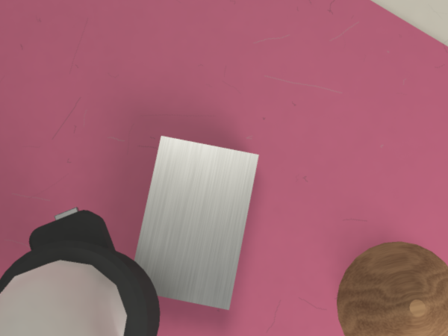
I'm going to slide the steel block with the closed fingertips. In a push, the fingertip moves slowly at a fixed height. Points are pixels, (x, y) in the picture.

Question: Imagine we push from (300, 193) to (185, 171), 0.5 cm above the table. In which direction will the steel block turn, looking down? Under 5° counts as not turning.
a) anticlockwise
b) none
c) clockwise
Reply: a
